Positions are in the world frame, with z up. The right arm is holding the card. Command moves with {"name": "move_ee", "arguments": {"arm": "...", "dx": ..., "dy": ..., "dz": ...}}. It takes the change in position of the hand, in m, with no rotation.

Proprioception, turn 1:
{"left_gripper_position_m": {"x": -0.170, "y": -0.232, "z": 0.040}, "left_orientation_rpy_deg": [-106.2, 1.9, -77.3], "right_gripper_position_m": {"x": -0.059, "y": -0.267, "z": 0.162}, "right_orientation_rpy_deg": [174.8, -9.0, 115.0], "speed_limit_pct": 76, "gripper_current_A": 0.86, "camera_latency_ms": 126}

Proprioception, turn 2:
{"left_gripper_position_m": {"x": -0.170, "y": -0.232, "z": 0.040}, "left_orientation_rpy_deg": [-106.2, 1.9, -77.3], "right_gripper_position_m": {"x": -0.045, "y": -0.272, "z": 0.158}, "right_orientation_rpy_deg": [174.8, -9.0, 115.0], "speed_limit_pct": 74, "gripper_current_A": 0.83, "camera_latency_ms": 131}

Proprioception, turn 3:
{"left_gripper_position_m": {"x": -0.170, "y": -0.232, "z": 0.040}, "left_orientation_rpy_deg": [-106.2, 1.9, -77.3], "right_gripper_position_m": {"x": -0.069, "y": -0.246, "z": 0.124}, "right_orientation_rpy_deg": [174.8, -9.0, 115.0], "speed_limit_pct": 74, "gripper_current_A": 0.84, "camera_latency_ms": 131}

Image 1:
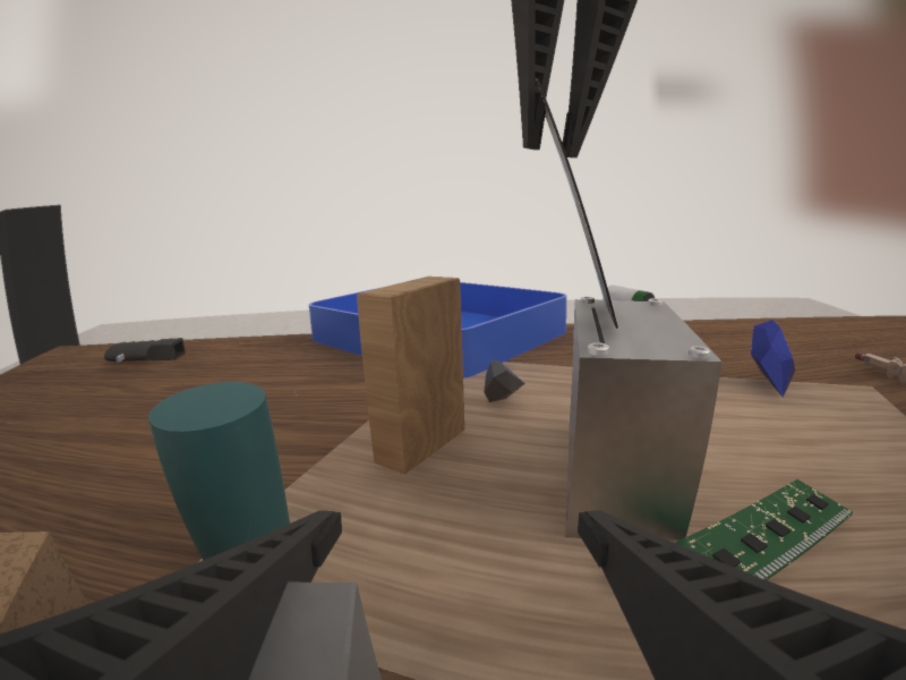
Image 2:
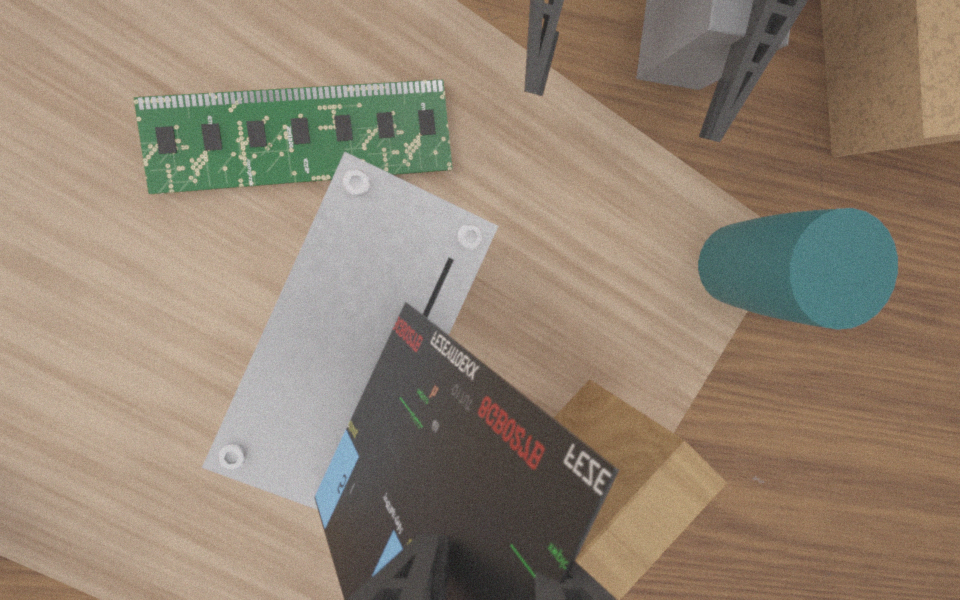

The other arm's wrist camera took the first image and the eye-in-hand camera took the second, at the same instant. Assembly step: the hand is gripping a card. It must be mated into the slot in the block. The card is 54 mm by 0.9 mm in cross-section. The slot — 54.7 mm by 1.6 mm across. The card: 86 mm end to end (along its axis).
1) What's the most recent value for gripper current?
0.84 A
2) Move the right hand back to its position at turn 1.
{"name": "move_ee", "arguments": {"arm": "right", "dx": 0.010, "dy": -0.021, "dz": 0.038}}
